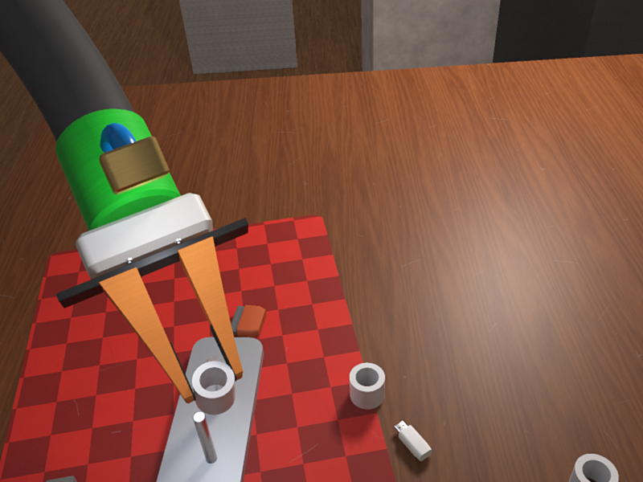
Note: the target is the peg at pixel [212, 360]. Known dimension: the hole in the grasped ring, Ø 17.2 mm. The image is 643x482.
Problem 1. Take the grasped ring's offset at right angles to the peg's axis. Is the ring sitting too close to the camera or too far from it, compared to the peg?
Too close
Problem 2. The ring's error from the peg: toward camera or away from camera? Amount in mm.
Toward camera, 34 mm.
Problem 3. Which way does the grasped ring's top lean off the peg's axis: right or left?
Right
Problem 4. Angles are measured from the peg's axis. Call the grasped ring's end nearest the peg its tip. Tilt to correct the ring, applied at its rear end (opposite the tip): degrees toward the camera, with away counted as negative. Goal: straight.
-9.0°
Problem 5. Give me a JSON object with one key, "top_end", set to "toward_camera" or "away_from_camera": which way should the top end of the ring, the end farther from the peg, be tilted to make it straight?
{"top_end": "away_from_camera"}
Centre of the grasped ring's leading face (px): [215, 396]
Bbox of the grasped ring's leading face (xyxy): [194, 378, 235, 415]
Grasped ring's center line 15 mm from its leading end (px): [214, 384]
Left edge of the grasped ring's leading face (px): [195, 401]
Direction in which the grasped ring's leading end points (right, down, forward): [-0.07, 0.67, 0.74]
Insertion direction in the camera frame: [0.05, 0.76, 0.65]
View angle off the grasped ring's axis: 29.0°
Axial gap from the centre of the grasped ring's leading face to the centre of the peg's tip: 4 mm
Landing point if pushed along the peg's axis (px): [216, 400]
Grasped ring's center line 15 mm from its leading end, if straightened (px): [211, 382]
